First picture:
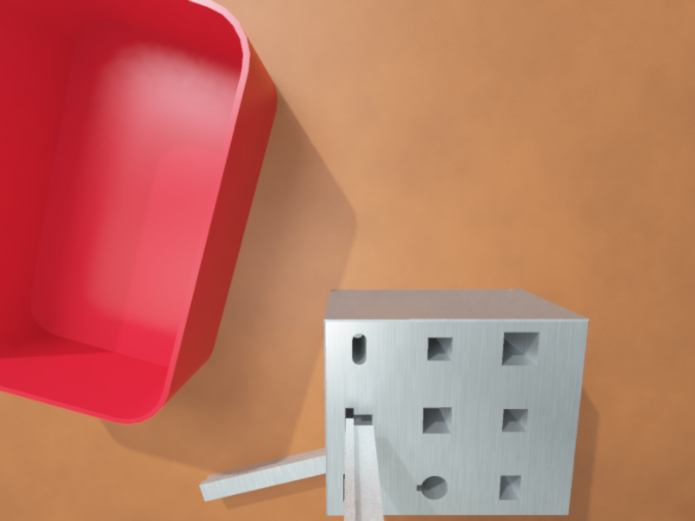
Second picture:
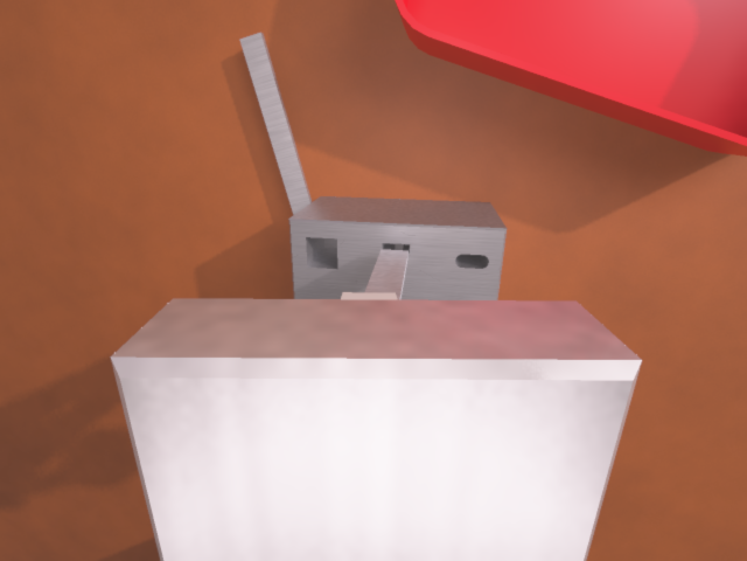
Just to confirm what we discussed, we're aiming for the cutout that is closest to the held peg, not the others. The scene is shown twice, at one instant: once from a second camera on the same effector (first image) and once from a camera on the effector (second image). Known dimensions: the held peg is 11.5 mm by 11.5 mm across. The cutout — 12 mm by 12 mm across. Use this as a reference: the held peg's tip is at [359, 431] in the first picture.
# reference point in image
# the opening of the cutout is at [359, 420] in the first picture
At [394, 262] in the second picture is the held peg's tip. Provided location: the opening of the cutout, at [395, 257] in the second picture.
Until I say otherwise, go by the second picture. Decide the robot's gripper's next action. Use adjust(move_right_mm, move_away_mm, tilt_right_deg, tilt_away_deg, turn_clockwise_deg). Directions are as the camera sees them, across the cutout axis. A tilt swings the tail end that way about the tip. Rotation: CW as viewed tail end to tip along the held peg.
adjust(-0.2, 0.0, 0, 0, 0)
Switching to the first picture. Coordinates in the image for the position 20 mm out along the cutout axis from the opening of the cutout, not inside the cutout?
[360, 452]
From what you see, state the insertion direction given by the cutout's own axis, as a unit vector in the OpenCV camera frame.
[0.00, -0.15, 0.99]
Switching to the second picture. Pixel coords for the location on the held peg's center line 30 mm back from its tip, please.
[387, 290]
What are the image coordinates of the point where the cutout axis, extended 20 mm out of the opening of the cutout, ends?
[390, 273]
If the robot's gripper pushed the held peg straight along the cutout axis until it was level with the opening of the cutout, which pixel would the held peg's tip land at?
[395, 257]
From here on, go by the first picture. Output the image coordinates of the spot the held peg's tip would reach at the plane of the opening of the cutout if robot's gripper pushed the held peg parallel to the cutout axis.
[359, 420]
